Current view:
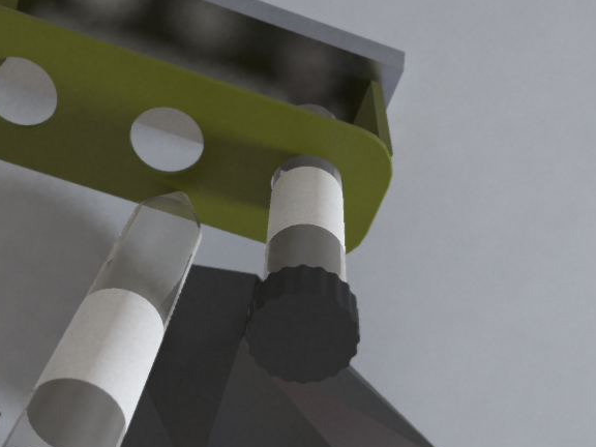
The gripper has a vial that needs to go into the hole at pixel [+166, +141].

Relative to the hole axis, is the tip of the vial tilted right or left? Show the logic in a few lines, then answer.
Tip at x=180, y=198
50 mm back along its center line: x=119, y=326
If it were straight, that would be at x=141, y=331
The difference has a component of 22.0 px left
At about 5.57 px/mm, that's 22.0 / 5.57 = 3.9 mm
Its tail end leans asin(3.9 / 50) = 4° that way, so its tip points right
Answer: Right
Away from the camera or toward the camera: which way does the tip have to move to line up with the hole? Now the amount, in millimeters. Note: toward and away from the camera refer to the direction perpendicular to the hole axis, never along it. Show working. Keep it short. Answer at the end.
Tip at x=180, y=198, hole at x=166, y=141
Gap along the axis ≈ 0.3 mm
Pushed straight in, it lands at x=180, y=198
Its miss has a component of 49.3 px away from the camera
Scale that way ≈ 3.88 px/mm
Offset = 49.3 / 3.88 = 12.7 mm
Answer: Toward, 12.7 mm
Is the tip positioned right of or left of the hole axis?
Right
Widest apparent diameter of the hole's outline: 75 px
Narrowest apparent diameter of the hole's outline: 66 px
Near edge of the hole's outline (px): x=176, y=109
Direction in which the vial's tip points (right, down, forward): [0.11, -0.47, 0.87]
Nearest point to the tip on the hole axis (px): x=166, y=142
